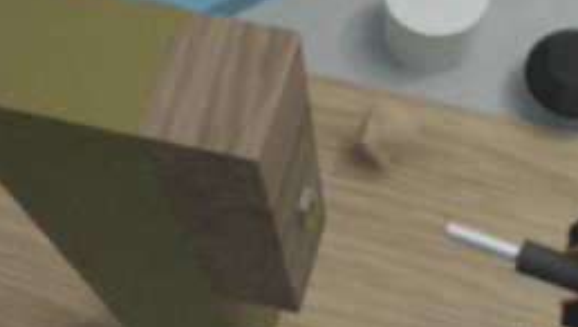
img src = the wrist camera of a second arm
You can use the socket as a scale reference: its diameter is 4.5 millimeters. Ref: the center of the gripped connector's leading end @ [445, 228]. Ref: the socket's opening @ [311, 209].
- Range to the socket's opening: 21.5 cm
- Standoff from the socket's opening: 3.24 cm
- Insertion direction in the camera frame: [-0.97, -0.22, 0.09]
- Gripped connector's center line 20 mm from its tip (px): [527, 258]
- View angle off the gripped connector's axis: 84°
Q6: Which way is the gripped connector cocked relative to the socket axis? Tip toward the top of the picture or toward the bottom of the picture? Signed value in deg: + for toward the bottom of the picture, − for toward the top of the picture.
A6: -7
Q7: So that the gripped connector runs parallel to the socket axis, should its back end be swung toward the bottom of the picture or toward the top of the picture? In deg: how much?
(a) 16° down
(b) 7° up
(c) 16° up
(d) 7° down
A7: b
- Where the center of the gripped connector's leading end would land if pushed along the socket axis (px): [309, 199]
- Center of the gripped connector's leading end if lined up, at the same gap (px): [443, 237]
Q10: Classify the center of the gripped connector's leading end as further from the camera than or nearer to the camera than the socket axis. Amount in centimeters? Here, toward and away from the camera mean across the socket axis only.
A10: Unclear from this view: somewhere between 0.70 cm nearer and 0.60 cm further. A closer look or another angle would help.
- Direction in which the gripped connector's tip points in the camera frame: [-0.93, -0.34, 0.16]
